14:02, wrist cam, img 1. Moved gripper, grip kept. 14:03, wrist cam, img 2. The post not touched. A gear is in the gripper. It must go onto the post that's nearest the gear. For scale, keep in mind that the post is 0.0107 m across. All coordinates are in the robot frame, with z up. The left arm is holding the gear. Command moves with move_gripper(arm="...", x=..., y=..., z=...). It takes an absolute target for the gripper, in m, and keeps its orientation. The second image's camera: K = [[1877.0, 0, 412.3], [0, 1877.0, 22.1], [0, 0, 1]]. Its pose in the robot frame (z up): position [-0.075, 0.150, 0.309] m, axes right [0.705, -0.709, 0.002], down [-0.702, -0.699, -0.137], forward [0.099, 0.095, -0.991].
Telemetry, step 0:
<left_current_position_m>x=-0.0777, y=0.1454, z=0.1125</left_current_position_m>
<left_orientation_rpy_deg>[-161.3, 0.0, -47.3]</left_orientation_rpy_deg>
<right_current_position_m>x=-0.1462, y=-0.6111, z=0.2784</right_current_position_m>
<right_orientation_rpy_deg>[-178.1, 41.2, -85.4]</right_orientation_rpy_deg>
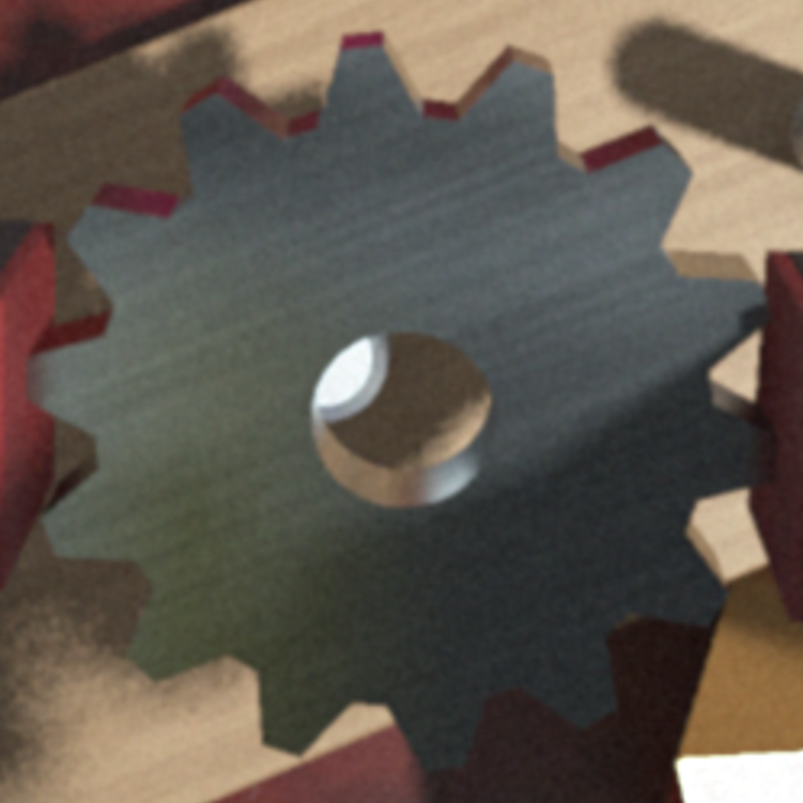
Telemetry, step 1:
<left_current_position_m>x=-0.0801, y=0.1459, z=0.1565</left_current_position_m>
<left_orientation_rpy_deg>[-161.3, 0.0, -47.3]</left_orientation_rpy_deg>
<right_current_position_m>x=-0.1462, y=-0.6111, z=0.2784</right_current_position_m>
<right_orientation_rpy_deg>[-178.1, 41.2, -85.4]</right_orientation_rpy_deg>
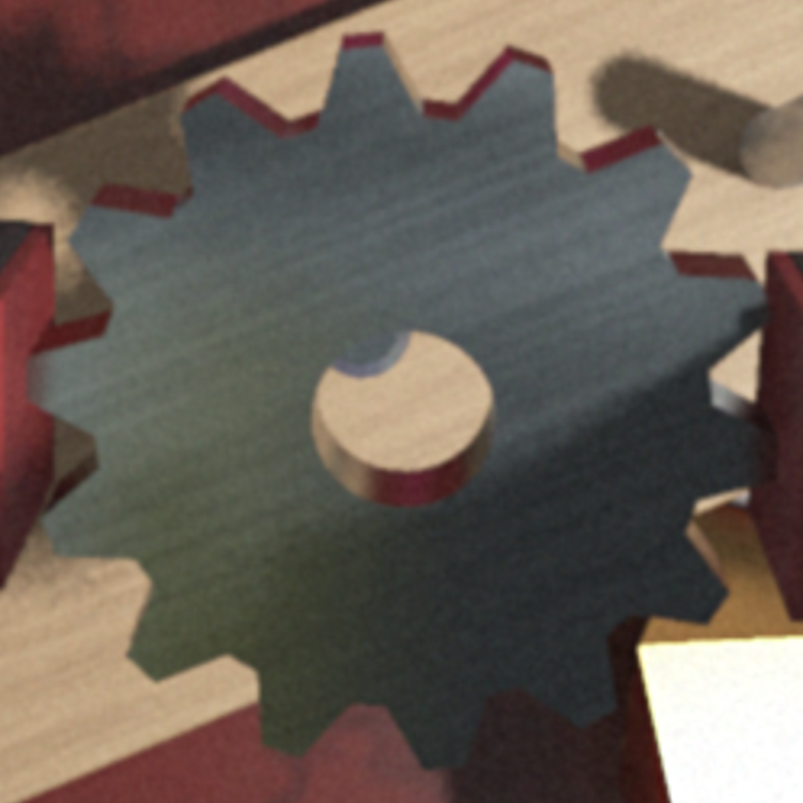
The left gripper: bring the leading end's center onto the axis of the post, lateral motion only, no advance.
move_gripper(arm="left", x=-0.0811, y=0.1515, z=0.1565)
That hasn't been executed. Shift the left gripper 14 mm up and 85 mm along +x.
move_gripper(arm="left", x=0.0049, y=0.1459, z=0.1705)
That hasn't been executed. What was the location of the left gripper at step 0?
x=-0.0777, y=0.1454, z=0.1125
